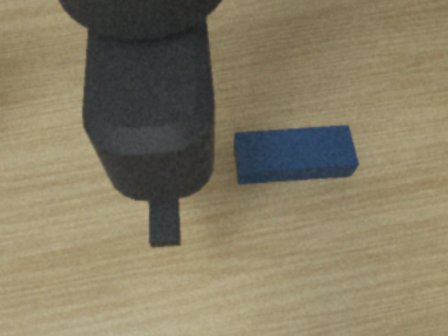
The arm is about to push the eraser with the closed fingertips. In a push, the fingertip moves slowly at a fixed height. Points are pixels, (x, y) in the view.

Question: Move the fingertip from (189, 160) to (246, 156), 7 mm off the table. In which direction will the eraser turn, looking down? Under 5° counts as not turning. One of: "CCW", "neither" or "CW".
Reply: neither
